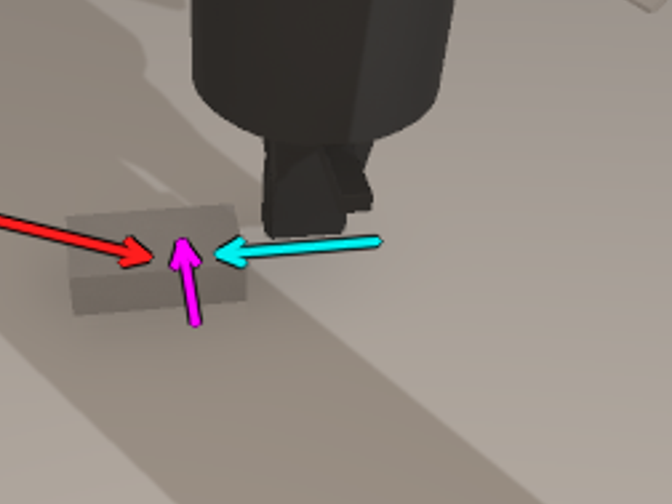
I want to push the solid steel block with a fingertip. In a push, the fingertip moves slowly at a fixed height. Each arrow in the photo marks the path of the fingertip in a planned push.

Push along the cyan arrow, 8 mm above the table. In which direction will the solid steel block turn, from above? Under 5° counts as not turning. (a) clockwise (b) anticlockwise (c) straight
c

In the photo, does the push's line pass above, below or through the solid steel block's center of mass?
Through it

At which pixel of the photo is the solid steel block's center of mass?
[155, 258]

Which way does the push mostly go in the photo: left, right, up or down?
left
